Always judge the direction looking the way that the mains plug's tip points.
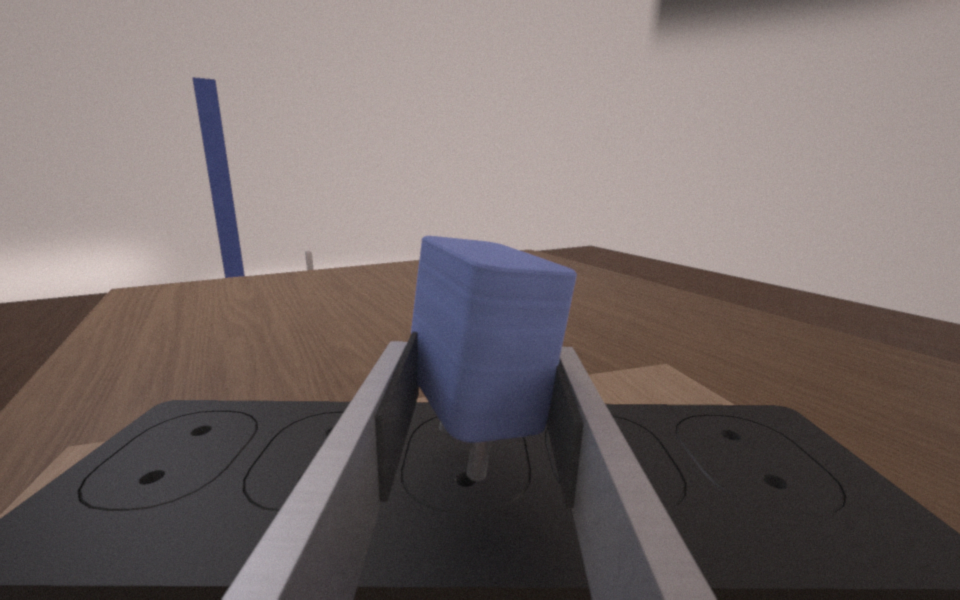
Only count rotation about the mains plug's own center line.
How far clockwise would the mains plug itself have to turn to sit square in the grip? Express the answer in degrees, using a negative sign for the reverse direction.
25
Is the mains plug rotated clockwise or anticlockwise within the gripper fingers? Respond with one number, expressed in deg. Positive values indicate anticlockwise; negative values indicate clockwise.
25
